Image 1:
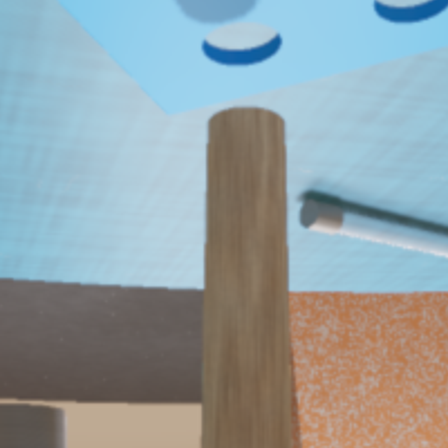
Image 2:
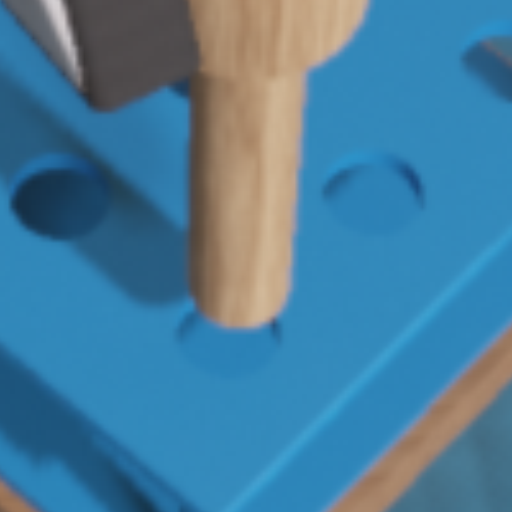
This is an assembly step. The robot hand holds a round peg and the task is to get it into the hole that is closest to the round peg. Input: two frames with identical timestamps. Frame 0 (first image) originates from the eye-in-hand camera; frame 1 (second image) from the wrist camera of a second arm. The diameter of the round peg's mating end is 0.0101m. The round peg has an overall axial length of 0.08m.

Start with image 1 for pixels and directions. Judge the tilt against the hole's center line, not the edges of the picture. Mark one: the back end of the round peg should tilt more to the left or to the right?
right
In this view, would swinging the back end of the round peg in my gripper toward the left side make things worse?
Yes
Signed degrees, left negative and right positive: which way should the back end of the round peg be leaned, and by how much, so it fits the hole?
+5°
